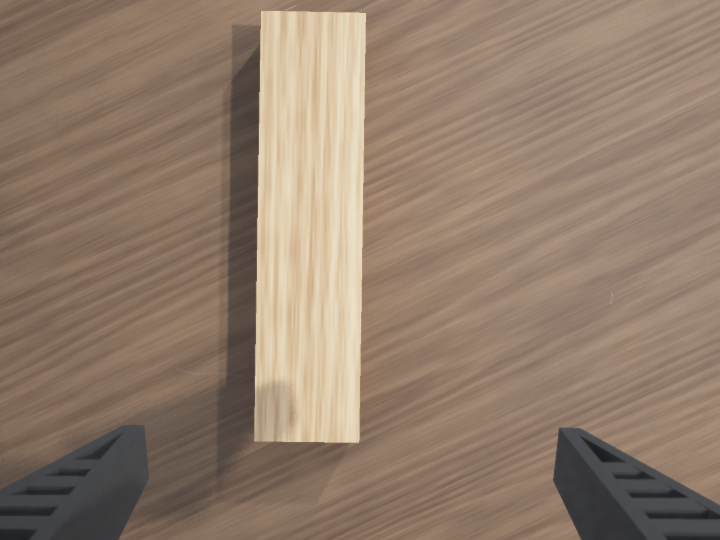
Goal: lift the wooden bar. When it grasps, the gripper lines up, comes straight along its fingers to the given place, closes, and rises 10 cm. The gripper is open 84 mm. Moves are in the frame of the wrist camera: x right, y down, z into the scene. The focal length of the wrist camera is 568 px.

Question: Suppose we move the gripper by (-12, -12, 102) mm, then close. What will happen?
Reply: It's held firmly, and lifts cleanly.

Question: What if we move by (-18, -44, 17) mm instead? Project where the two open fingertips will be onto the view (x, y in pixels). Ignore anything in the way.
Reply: (98, 240) and (455, 243)

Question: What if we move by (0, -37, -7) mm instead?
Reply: (132, 271) and (569, 275)

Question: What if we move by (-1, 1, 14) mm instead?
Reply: (164, 439) and (530, 441)

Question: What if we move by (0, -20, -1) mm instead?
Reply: (144, 353) and (557, 356)

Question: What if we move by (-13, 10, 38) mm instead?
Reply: (150, 443) and (458, 445)

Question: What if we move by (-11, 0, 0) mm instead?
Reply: (91, 451) and (500, 454)
